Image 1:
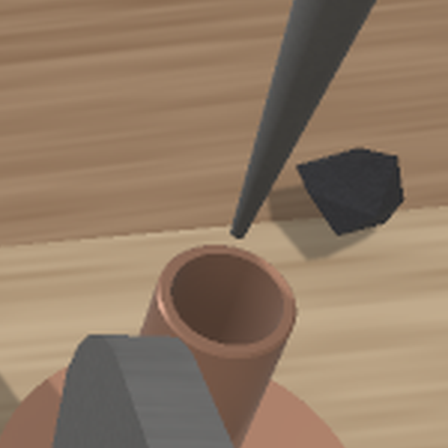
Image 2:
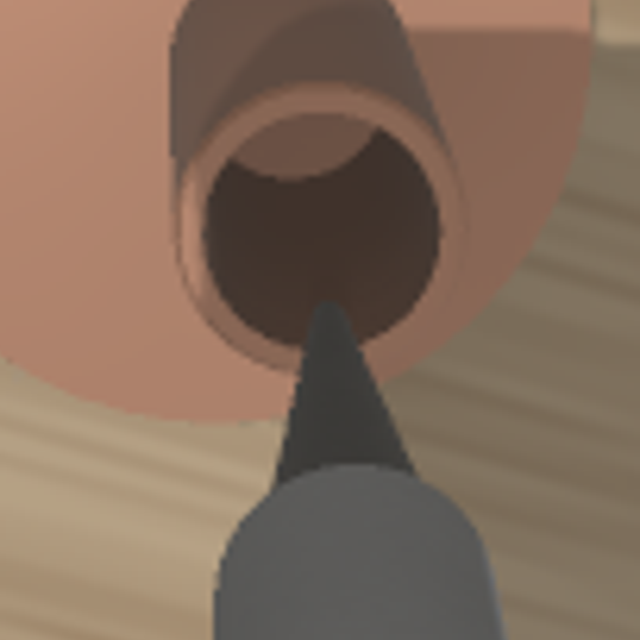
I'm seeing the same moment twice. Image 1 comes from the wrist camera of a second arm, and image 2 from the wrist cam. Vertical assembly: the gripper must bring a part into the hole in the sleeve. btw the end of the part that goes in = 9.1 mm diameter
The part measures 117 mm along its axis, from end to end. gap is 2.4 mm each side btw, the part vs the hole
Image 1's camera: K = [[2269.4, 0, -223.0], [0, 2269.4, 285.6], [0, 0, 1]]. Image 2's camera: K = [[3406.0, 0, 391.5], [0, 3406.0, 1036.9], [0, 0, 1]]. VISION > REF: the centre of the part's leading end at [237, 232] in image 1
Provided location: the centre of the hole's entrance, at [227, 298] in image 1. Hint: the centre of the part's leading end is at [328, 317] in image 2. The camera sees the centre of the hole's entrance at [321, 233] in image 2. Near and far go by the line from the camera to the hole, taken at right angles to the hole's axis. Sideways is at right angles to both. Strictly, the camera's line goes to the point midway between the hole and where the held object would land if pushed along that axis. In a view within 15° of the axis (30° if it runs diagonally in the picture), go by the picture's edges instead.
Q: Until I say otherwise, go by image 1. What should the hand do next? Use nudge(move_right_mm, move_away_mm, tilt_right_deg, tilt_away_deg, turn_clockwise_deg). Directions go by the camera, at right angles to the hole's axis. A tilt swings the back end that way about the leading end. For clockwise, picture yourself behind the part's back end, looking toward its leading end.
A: nudge(1.6, -1.5, -1, -1, 0)
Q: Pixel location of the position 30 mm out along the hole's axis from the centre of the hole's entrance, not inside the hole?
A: [289, 139]
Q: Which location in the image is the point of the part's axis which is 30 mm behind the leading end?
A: [308, 60]
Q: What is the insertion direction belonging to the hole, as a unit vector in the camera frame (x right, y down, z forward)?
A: [-0.07, 0.59, 0.80]
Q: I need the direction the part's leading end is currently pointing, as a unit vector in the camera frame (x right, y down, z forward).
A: [-0.09, 0.60, 0.79]
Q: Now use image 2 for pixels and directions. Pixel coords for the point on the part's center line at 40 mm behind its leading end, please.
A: [349, 542]
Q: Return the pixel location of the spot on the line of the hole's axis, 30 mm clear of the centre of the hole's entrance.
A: [349, 372]
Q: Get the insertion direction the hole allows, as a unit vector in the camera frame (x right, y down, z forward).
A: [-0.06, -0.44, 0.89]
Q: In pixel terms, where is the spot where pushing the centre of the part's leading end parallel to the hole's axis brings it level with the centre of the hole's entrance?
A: [320, 272]
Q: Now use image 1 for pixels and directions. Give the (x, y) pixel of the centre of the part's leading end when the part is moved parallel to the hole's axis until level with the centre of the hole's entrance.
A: [218, 284]
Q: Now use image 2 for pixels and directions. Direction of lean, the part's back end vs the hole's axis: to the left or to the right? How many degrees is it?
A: Left, 1.3 deg
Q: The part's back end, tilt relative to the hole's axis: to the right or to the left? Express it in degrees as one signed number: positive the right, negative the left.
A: -1.3
